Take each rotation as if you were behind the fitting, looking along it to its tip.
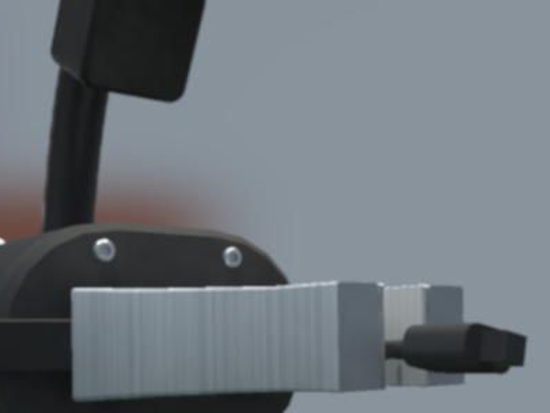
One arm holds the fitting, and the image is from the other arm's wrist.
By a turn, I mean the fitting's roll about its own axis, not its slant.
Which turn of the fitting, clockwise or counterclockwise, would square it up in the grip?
clockwise
